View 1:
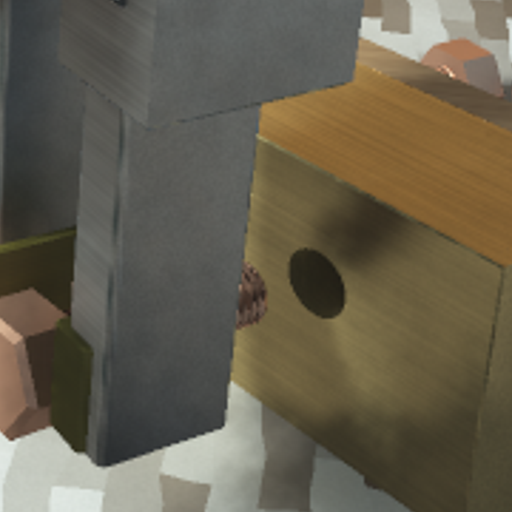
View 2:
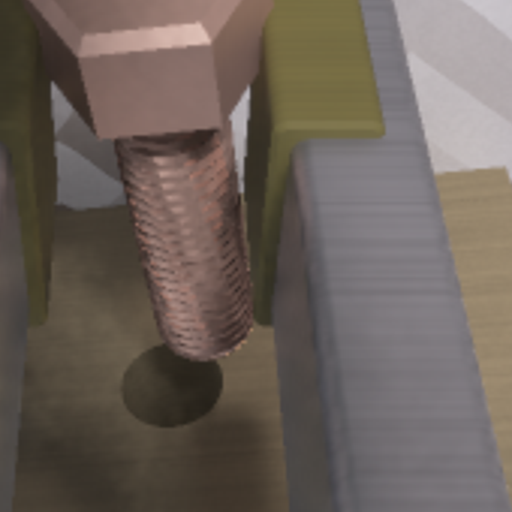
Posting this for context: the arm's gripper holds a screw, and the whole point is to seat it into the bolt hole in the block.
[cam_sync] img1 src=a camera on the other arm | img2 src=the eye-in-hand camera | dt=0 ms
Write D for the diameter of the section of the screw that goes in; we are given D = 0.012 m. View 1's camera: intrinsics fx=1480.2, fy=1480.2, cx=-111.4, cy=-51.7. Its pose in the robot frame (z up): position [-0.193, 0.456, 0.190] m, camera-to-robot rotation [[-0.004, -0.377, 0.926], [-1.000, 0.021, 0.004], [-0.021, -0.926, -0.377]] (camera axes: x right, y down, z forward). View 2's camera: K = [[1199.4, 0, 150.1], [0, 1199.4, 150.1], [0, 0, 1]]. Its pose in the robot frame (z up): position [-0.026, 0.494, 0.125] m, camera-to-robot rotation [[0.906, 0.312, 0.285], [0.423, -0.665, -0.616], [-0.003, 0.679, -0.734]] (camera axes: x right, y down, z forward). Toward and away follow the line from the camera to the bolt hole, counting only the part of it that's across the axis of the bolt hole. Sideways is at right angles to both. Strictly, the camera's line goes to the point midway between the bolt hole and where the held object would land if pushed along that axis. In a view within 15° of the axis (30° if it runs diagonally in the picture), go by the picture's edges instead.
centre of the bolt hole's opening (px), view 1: (316, 283)
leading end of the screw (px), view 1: (244, 290)
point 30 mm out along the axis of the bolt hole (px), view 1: (194, 343)
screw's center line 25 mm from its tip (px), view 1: (139, 325)
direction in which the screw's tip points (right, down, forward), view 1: [0.84, -0.11, 0.54]
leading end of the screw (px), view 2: (205, 319)
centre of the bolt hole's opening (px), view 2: (171, 383)
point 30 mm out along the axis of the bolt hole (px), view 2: (135, 221)
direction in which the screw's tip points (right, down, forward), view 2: [0.13, 0.64, 0.76]
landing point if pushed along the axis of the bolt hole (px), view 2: (216, 380)
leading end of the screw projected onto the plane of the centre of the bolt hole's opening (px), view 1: (292, 267)
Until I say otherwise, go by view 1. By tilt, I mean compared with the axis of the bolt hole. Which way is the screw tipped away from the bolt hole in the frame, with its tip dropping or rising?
dropping
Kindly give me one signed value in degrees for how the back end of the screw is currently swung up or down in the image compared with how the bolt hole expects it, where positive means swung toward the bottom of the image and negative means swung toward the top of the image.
-5°
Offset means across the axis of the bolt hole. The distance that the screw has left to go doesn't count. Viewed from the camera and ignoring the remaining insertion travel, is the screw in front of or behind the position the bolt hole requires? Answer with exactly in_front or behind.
behind
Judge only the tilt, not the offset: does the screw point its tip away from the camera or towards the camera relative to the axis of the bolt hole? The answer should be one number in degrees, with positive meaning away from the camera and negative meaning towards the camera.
5
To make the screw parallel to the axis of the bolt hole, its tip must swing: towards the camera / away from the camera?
towards
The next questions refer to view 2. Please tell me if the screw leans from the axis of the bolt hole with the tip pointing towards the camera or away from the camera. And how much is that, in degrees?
7 deg away
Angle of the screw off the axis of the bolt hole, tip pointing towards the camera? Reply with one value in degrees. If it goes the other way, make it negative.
-7
